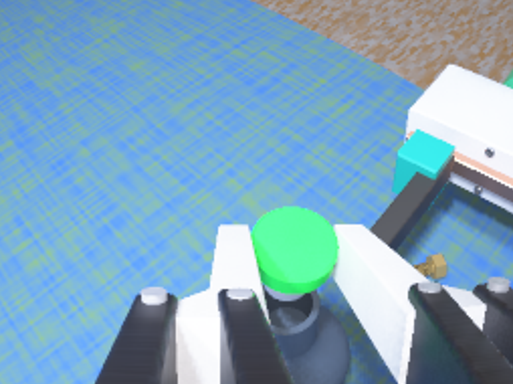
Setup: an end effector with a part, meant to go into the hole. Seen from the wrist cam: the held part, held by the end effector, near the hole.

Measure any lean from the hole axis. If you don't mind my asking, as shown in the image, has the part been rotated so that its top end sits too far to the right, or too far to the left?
Its top end sits 7.0° too far to the right.
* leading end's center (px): (286, 280)
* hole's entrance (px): (285, 303)
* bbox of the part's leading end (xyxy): [263, 260, 308, 301]
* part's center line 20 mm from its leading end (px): (293, 247)
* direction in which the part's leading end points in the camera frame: [0.00, 0.63, 0.77]
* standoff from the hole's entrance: 13.7 mm
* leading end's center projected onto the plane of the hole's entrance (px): (286, 300)
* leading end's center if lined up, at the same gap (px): (285, 283)
